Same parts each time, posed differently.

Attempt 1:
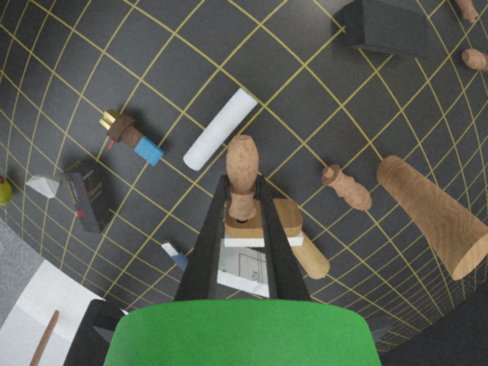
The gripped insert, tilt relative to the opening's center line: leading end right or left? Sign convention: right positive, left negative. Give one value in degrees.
0.0
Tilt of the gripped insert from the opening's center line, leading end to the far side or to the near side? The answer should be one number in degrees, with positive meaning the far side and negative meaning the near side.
0.4

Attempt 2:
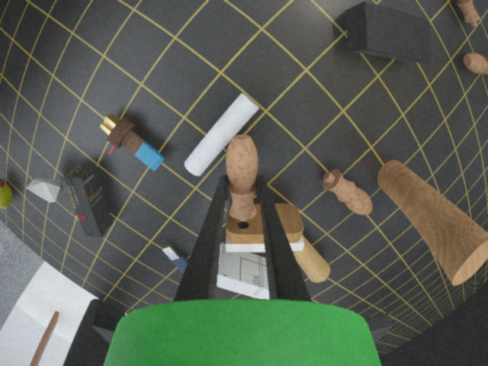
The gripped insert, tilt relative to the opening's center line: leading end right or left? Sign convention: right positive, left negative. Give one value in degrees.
1.2
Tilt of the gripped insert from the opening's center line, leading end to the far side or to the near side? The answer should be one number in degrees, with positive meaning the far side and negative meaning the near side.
-0.8

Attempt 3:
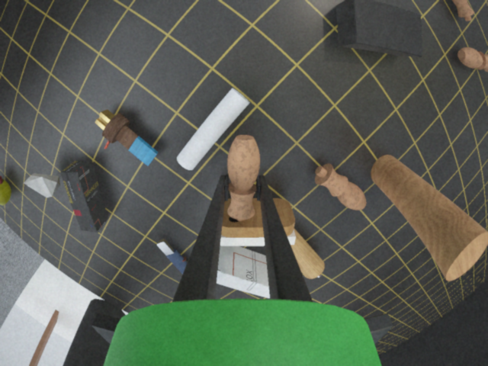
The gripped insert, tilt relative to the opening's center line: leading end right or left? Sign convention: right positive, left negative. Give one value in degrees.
-2.6
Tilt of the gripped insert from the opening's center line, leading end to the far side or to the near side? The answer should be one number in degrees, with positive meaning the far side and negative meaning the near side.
0.1
